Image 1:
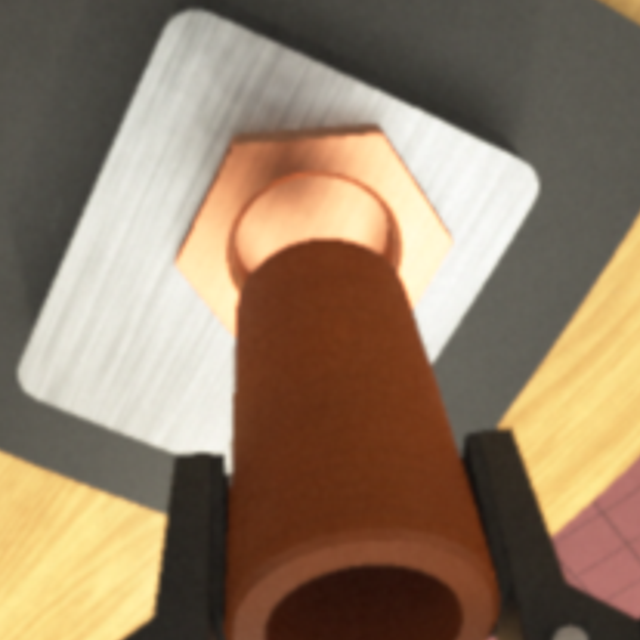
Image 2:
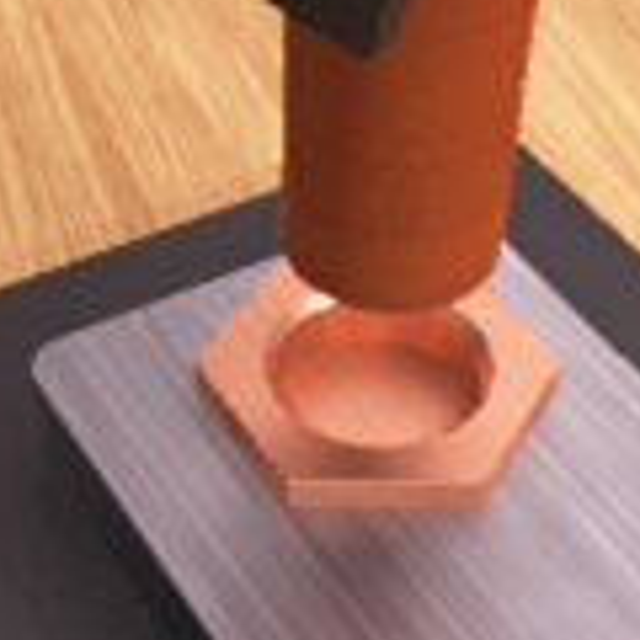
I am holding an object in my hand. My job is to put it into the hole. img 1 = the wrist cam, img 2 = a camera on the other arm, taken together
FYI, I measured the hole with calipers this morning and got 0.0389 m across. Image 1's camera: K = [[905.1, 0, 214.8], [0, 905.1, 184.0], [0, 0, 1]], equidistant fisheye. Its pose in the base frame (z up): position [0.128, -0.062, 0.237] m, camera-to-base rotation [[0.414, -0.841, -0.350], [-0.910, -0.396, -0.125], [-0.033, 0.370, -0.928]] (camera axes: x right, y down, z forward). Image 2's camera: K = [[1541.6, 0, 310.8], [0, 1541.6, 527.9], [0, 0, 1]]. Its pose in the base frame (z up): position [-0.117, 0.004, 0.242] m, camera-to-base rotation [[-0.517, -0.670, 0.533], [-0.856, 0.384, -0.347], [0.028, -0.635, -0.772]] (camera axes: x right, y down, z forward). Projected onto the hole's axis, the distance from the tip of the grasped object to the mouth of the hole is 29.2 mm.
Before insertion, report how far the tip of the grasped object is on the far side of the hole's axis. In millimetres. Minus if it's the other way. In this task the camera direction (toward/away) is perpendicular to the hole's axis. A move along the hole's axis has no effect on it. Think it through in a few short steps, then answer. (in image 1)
Image 1: tip at (323,317), hole at (315,254)
Image 2: tip at (390,239), hole at (378,361)
Let g be the gap along the axis, d the offset away from image 1's camera, and s the offset to the right in image 1
s ≈ -0.3 mm
In image 1 it looks 13.3 mm out along the axis: 0.45 g + 0.89 d = 13.3
In image 2 it looks 20.6 mm out along the axis: 0.72 g - 0.23 d + 0.66 s = 20.6
Solving: g = 29.0 mm, d = 0.3 mm
Answer: 0.3

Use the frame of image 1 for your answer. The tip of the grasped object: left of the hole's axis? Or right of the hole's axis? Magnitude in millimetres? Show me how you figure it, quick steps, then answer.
Tip at (323,317), hole at (315,254)
Gap along the axis ≈ 29.2 mm
Pushed straight in, it lands at (314,256)
Its miss has a component of 1.4 px left
Scale that way ≈ 4.16 px/mm
Offset = 1.4 / 4.16 = 0.3 mm
Answer: 0.3 mm left

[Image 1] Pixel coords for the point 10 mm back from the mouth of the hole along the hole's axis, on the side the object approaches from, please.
(318,273)

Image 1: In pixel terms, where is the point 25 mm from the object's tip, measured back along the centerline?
(332,383)

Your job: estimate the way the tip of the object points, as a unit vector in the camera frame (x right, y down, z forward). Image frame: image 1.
[0.03, -0.37, 0.93]

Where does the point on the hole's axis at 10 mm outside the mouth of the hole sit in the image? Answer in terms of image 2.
(382,321)

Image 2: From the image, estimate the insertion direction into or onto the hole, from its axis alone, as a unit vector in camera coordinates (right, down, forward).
[-0.03, 0.64, 0.77]

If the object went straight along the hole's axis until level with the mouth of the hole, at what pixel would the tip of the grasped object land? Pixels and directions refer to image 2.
(379,362)

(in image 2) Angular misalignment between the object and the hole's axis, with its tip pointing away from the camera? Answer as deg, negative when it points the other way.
0
